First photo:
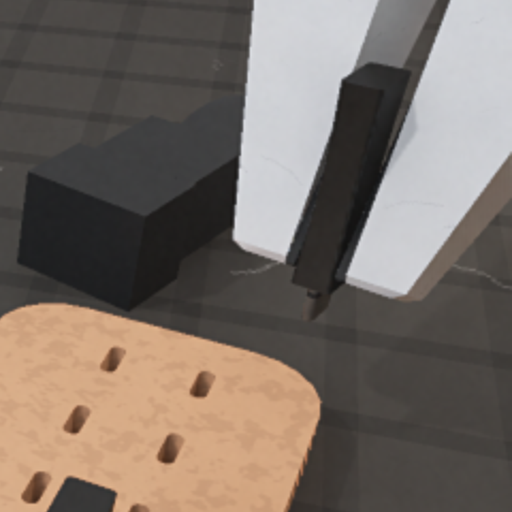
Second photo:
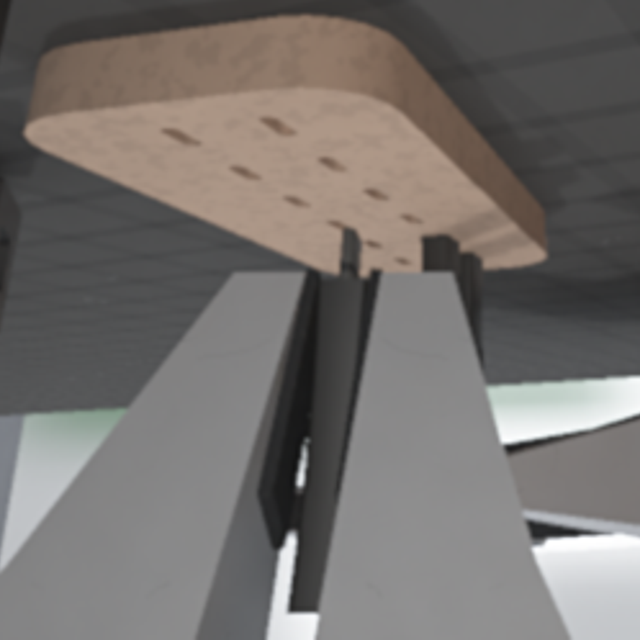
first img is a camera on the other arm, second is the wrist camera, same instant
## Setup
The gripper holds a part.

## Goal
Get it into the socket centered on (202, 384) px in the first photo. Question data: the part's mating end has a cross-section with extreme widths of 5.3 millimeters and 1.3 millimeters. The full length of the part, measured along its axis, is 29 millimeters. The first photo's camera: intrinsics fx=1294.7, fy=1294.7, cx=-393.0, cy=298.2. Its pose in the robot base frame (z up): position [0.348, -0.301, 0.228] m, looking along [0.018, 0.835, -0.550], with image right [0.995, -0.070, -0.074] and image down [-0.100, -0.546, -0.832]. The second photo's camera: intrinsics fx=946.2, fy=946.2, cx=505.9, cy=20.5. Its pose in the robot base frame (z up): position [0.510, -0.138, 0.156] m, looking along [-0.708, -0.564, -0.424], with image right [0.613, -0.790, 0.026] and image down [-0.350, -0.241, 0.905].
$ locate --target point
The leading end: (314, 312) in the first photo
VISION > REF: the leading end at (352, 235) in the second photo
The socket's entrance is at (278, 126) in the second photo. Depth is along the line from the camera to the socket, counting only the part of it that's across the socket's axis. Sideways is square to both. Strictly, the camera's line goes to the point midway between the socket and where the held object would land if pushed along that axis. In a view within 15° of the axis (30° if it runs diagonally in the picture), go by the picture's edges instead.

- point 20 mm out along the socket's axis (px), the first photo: (233, 248)
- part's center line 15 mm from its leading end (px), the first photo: (344, 197)
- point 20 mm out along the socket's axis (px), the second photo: (262, 331)
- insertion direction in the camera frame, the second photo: [-0.03, -0.91, 0.42]
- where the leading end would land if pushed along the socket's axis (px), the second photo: (358, 108)
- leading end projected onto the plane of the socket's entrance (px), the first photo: (291, 396)

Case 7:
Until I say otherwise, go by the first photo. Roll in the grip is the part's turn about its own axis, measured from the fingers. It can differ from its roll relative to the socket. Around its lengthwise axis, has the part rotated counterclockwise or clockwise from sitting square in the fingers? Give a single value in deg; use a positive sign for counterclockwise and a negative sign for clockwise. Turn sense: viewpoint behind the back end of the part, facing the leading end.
0.0

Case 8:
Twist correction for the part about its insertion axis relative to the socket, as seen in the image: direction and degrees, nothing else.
counterclockwise 13.4°

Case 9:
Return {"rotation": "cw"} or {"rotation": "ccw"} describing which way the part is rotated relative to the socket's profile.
{"rotation": "cw"}

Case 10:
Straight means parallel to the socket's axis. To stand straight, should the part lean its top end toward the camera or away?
toward

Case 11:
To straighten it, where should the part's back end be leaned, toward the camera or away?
It should be leaned toward the camera.
